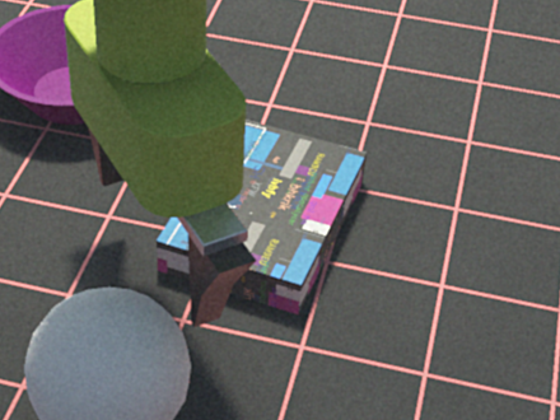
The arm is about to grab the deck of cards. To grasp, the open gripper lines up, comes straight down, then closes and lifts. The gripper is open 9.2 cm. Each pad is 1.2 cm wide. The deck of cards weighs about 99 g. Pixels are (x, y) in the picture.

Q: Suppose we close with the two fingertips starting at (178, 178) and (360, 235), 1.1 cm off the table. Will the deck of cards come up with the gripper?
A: Yes.
